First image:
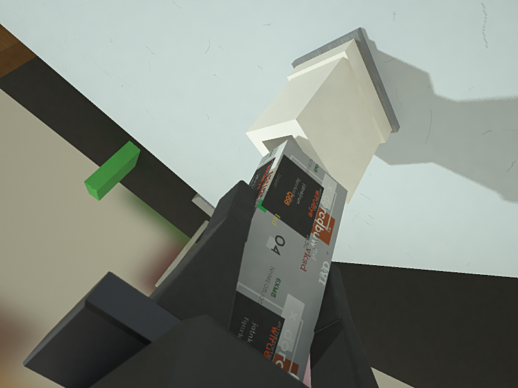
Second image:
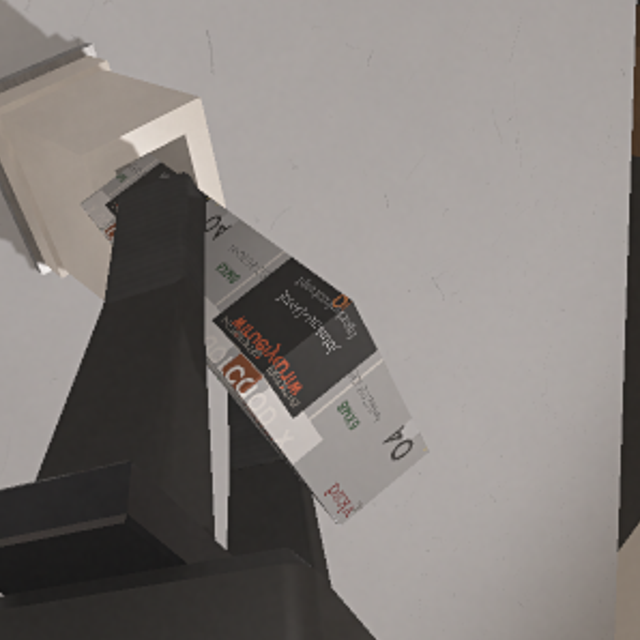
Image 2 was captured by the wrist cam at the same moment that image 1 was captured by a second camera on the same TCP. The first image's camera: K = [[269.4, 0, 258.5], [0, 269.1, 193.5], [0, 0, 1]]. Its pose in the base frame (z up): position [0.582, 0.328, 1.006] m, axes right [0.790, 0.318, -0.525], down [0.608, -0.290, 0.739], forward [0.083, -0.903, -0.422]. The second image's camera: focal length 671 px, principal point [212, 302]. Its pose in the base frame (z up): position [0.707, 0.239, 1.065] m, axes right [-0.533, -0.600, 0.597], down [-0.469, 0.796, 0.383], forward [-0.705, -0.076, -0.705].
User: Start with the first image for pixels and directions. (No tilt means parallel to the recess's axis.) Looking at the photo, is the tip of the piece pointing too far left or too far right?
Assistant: It's pointing too far left.
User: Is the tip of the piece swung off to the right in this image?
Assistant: No.
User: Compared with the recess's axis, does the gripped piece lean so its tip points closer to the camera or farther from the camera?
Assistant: farther
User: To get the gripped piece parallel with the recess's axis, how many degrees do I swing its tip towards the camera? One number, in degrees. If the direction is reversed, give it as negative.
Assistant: 7.1
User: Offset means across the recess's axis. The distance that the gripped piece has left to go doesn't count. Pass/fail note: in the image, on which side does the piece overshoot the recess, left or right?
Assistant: Right
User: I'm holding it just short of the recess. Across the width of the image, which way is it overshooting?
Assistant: To the right.
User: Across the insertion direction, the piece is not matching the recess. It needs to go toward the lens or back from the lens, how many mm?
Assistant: Back from the lens, 5.5 mm.
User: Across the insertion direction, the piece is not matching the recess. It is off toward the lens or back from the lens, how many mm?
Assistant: Toward the lens, 5.5 mm.
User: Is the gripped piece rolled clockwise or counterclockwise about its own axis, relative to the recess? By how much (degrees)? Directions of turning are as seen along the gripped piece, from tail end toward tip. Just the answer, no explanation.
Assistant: 15.1° counterclockwise
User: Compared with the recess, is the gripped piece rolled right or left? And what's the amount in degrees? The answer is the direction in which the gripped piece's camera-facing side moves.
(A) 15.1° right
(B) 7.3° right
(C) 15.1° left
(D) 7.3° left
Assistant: C
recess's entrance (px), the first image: [296, 168]
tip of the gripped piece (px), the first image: [304, 173]
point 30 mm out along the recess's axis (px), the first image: [266, 214]
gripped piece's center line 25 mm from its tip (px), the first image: [289, 216]
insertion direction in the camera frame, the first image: [0.52, -0.74, 0.42]
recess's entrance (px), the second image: [171, 221]
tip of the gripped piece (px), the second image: [156, 237]
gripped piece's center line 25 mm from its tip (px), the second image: [196, 278]
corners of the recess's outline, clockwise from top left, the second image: [114, 170], [185, 134], [217, 264], [158, 301]
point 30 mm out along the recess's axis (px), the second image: [244, 260]
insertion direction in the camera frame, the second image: [-0.60, -0.38, 0.71]
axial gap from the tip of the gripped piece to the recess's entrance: 3.9 mm
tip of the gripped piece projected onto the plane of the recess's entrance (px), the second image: [148, 232]
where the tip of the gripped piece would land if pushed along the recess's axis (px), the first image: [308, 168]
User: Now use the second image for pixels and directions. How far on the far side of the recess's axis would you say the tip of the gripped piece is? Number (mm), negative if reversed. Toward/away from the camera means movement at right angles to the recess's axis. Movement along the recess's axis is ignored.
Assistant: -4.7
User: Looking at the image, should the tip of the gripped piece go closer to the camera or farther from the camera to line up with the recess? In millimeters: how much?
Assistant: 4.7 mm farther
